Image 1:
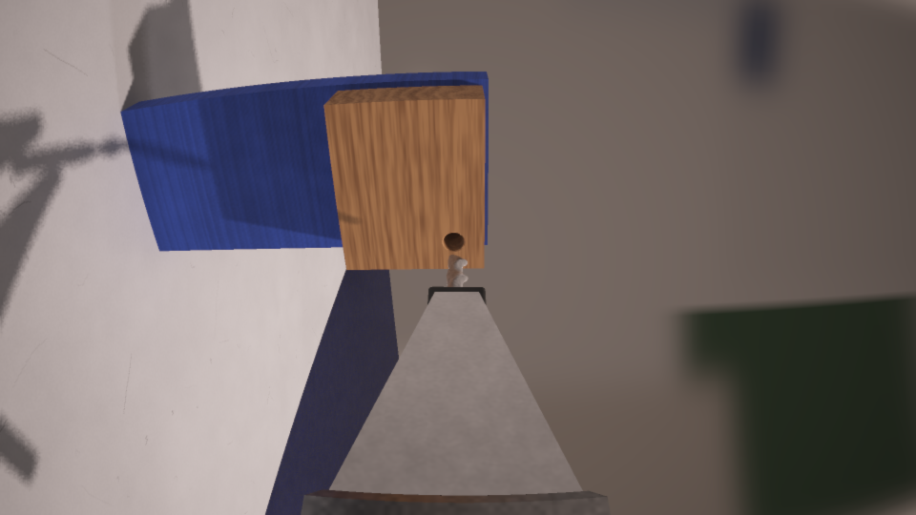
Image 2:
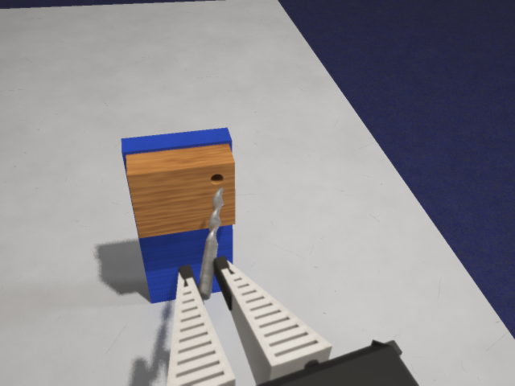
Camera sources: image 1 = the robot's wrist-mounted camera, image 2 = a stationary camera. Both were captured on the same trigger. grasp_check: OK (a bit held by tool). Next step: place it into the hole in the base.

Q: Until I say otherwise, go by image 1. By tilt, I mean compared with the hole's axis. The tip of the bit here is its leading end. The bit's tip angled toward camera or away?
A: away

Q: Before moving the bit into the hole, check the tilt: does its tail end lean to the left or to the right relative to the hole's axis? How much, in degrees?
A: 1° left

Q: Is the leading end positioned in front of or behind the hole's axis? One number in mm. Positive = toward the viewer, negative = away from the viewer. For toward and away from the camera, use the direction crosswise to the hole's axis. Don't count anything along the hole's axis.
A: 0.5
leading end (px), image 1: (457, 260)
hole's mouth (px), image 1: (453, 242)
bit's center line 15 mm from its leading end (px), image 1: (457, 277)
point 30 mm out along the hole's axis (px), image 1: (452, 301)
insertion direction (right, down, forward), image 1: [0.00, -0.53, 0.85]
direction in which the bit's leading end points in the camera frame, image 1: [0.01, -0.28, 0.96]
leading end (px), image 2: (219, 191)
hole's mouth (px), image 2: (216, 179)
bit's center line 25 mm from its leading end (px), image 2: (214, 226)
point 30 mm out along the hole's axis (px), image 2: (227, 218)
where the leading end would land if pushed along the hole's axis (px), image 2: (216, 177)
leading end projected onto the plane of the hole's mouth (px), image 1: (458, 240)
